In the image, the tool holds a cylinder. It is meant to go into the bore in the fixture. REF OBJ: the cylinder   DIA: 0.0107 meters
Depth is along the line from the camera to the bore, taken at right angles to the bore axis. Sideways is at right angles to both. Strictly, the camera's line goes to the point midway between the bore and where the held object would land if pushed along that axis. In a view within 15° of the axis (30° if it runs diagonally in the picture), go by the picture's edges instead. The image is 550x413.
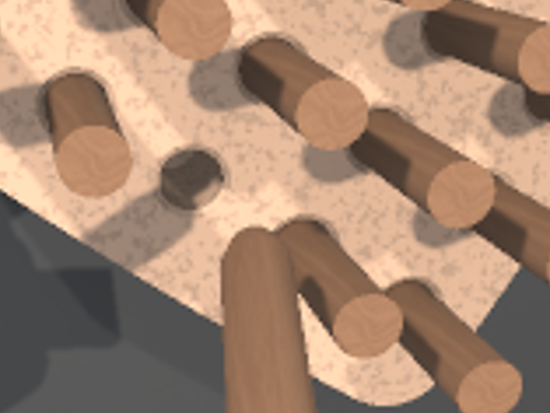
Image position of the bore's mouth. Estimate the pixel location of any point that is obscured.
(192, 181)
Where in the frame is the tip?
(254, 246)
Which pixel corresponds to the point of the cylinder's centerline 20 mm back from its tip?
(261, 315)
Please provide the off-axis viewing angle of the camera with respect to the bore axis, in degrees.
17
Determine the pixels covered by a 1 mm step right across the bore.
5.7
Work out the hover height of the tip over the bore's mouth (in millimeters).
31.5
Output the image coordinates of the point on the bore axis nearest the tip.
(223, 232)
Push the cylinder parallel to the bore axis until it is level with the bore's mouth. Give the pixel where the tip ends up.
(218, 194)
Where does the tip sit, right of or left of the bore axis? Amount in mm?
2.6 mm right
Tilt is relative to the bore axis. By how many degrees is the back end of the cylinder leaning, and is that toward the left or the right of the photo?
13°, toward the left.
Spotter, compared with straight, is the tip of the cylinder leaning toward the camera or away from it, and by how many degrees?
Toward the camera, 6°
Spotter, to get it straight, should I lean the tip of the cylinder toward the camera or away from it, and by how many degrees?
Away from the camera, 6°
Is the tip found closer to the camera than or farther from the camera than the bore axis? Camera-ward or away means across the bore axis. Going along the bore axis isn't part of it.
Farther
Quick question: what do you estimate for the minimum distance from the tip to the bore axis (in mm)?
5.3
